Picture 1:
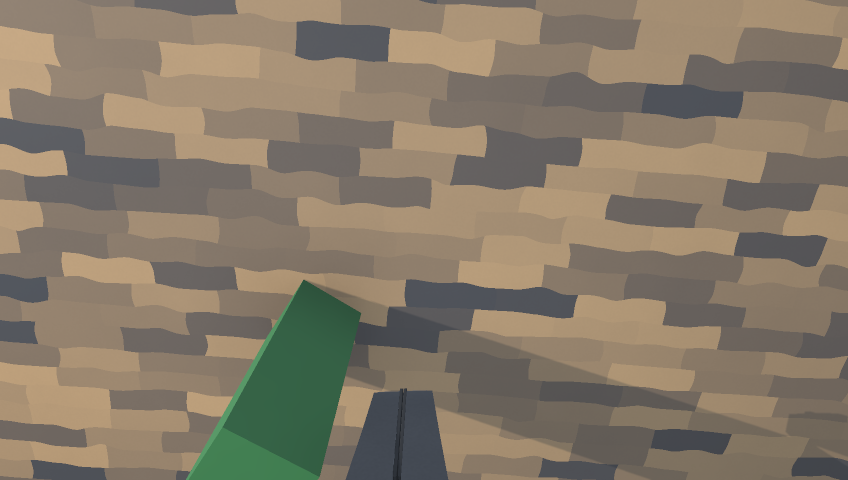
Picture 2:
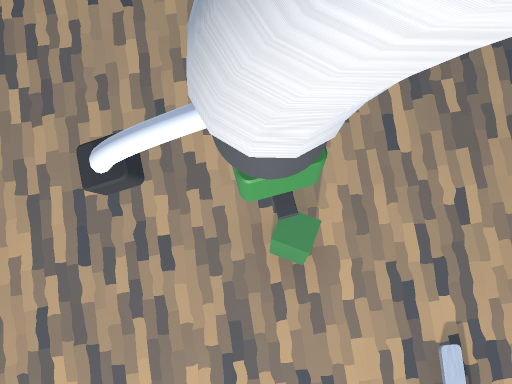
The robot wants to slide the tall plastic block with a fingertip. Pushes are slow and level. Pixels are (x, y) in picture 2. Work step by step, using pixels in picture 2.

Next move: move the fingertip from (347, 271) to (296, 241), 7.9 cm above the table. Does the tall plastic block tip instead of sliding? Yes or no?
Center of mass: (293, 237)
The push is 7.9 cm up, and the edge of the base is 1.7 cm past the center of mass.
Tipping takes table friction over about 0.2, and most tables have more.
Answer: Yes
